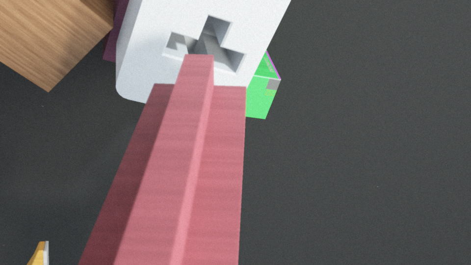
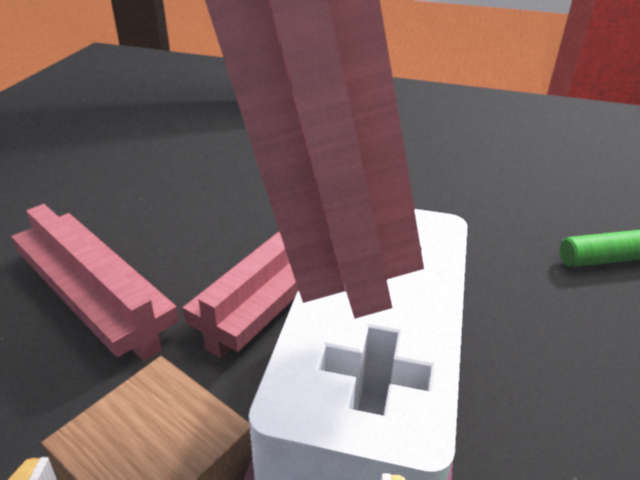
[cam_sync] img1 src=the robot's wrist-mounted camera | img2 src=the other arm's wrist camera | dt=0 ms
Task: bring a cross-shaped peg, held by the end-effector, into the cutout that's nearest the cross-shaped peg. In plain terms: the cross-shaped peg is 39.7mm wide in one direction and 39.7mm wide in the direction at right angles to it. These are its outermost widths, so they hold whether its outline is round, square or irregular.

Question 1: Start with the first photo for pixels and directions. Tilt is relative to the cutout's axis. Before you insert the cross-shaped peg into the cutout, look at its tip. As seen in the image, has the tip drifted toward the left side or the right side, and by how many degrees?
The right side, 12 degrees
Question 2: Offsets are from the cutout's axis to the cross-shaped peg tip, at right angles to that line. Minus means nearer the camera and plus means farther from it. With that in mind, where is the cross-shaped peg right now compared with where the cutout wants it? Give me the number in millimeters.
-4.1 mm
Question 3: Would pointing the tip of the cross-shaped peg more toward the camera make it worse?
No
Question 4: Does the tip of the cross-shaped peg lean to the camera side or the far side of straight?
It leans to the far side, by 9°.
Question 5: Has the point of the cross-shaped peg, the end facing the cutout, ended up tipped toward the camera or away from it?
Away from it
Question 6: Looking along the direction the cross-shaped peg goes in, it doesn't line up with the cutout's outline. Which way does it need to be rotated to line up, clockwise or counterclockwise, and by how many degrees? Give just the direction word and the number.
clockwise 22
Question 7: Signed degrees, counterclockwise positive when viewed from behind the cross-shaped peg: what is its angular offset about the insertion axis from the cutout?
+22
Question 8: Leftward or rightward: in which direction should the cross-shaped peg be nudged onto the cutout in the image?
Rightward
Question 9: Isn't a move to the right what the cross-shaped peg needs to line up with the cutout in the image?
Yes
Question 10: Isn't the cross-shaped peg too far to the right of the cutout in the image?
No
